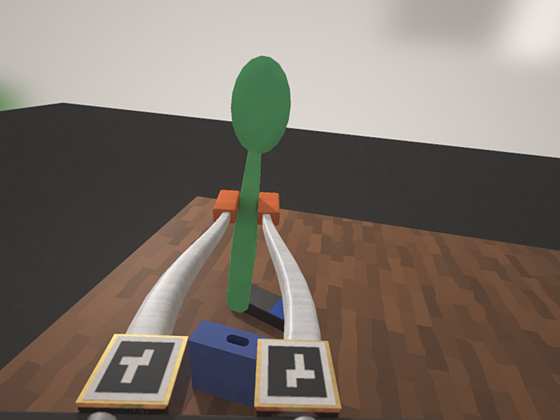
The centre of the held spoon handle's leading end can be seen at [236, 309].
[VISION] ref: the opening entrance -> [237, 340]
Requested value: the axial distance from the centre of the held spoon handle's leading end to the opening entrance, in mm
30 mm
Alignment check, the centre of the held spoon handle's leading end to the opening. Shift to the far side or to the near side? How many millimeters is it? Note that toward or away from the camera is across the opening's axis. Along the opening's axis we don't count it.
far side, 2 mm
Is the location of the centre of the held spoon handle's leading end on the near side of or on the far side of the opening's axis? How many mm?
near side, 2 mm
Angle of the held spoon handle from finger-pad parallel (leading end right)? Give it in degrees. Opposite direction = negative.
-4.4
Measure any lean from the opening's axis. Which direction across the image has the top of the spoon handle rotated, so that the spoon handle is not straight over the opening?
Right
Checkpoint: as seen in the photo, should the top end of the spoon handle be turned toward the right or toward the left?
left
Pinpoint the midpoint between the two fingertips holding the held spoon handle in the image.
[249, 197]
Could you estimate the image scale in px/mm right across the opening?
1.5
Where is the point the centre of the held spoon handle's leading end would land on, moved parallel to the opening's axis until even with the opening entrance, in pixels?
[236, 343]
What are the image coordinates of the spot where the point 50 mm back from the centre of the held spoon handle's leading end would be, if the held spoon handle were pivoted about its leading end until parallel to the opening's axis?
[237, 240]
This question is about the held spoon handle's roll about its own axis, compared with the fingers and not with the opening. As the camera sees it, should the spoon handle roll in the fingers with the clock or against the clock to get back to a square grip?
against the clock
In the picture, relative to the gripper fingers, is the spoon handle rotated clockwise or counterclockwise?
It's rotated clockwise.
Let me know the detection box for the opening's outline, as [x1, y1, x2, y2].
[226, 334, 249, 346]
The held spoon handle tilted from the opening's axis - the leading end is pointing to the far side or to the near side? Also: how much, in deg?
far side, 1.4°
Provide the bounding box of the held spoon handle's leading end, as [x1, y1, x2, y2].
[230, 306, 243, 312]
